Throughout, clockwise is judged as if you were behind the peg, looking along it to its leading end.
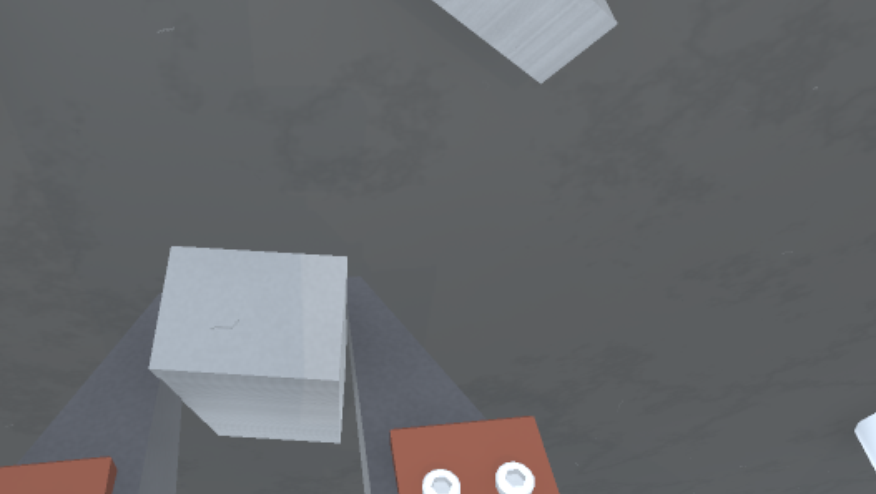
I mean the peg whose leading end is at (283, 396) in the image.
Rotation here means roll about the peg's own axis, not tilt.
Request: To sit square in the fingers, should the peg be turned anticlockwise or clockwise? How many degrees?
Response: 8.9° anticlockwise
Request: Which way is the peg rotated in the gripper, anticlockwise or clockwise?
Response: clockwise
